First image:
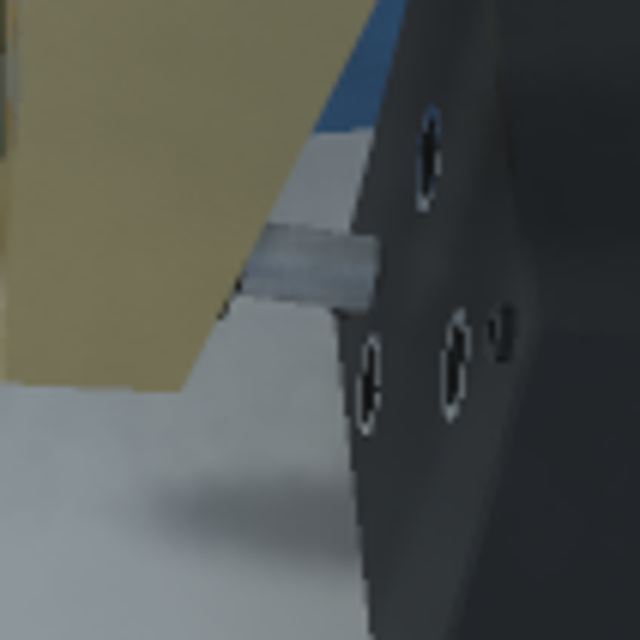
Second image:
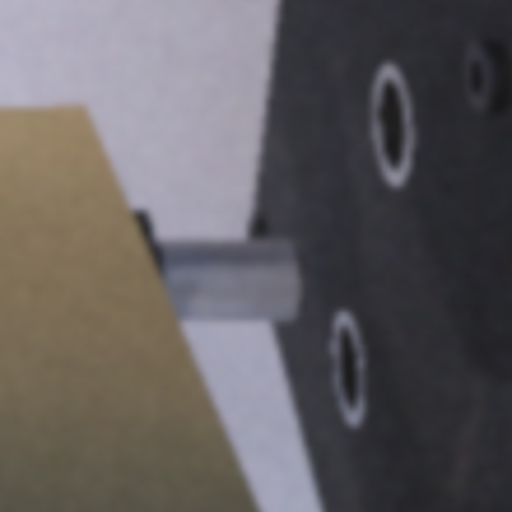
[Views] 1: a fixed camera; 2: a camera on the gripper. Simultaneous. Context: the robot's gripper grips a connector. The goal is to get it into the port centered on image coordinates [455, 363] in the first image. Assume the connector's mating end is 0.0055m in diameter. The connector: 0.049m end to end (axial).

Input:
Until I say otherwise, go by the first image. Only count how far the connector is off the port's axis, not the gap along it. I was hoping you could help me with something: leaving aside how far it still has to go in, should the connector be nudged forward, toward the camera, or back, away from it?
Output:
forward
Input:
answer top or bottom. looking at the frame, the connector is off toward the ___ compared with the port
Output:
top
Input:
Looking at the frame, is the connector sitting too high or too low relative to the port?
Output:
Too high
